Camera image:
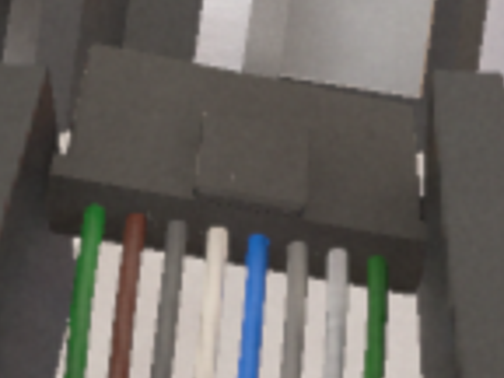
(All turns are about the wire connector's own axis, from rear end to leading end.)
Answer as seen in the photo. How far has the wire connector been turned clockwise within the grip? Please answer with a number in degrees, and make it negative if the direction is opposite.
14
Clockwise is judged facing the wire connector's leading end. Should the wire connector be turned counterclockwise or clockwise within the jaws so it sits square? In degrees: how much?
14° clockwise
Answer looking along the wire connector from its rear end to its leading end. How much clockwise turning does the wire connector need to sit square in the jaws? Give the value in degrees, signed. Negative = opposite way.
-14
